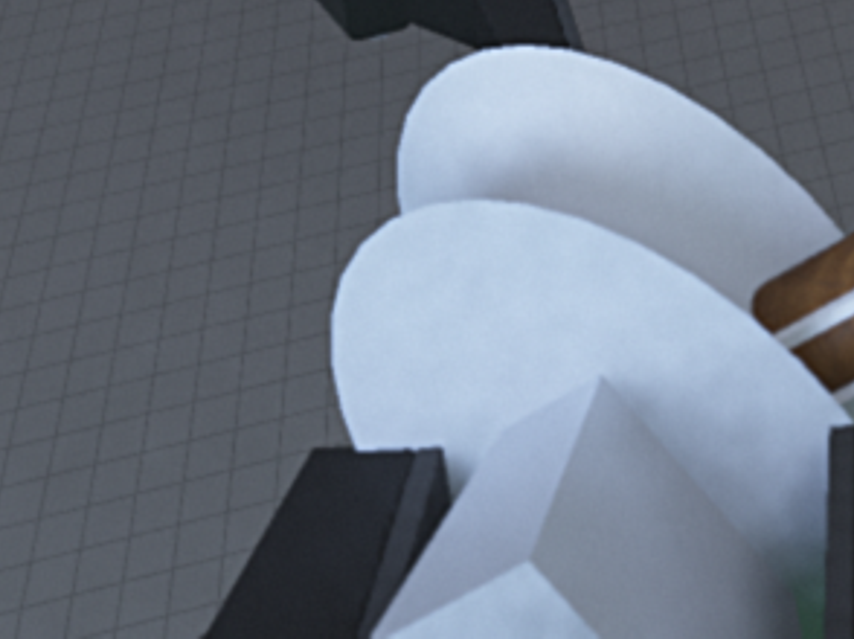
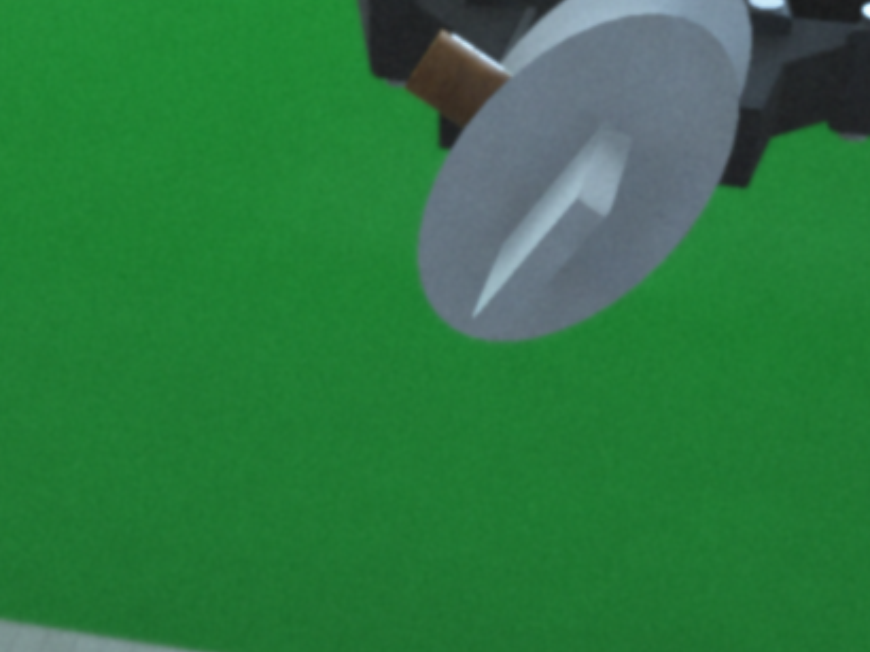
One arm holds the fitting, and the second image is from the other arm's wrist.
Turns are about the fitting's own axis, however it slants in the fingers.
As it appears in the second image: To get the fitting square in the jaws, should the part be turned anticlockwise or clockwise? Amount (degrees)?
30° anticlockwise
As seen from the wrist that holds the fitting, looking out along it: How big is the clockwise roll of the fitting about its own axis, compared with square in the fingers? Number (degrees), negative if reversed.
-30
